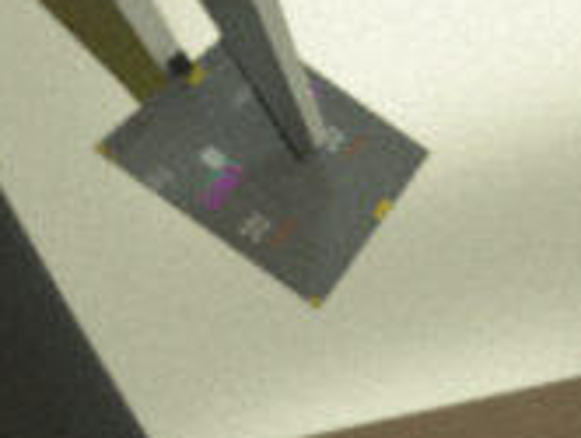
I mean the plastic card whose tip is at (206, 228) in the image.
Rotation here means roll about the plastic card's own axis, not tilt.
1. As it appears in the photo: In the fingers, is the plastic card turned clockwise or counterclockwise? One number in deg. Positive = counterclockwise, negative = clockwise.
25
